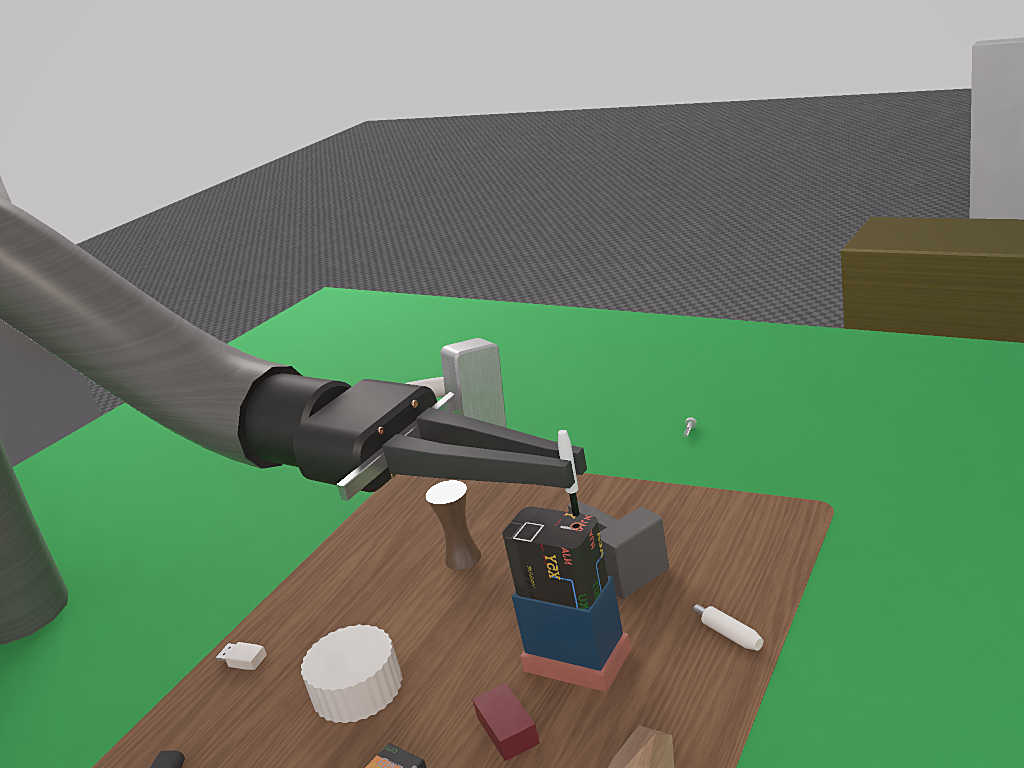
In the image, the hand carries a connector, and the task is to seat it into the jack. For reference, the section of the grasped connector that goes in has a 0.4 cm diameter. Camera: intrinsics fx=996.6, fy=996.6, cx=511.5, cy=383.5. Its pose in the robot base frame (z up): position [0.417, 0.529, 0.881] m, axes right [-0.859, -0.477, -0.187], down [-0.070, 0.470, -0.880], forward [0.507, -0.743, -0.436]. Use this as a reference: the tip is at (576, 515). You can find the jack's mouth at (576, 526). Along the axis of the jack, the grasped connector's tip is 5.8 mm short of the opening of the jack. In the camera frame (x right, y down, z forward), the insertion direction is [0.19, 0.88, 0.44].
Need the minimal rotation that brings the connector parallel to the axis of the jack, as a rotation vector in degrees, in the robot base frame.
[1, 2, 0]
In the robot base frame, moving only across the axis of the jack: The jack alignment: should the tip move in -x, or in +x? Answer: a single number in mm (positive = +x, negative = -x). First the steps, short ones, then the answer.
Move right ≈ -1.3 mm, along [-0.85, -0.53, 0.00]
Move away from the camera ≈ -2.0 mm, along [0.53, -0.85, 0.00]
x: -1.3 × -0.85 + -2.0 × 0.53 = 0.0 mm
=> 0.0
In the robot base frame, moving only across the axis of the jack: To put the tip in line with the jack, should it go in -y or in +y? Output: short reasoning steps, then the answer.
Move right ≈ -1.3 mm, along [-0.85, -0.53, 0.00]
Move away from the camera ≈ -2.0 mm, along [0.53, -0.85, 0.00]
y: -1.3 × -0.53 + -2.0 × -0.85 = 2.4 mm
=> +y
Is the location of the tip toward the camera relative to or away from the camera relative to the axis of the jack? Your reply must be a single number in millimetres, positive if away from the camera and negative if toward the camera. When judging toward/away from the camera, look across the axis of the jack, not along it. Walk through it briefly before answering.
Tip at (576, 515), jack at (576, 526)
Gap along the axis ≈ 5.8 mm
Pushed straight in, it lands at (577, 523)
Its miss has a component of 2.0 px away from the camera
Scale that way ≈ 1.0 px/mm
Offset = 2.0 / 1.0 = 2.0 mm
=> 2.0
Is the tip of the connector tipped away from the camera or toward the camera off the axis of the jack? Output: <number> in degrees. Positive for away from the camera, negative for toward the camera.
2
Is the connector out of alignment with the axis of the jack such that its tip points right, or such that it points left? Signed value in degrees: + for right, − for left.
-1
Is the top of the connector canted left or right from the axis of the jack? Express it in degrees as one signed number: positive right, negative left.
1
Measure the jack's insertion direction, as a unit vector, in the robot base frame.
[0.00, 0.00, -1.00]
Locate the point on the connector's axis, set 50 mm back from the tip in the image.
(564, 441)
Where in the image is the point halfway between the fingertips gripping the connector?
(576, 468)
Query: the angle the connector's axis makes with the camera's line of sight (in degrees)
54°
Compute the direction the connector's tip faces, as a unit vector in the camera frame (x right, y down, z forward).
[0.16, 0.87, 0.47]
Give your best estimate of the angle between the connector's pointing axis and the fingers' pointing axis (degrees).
92°
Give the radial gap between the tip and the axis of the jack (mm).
2.4 mm
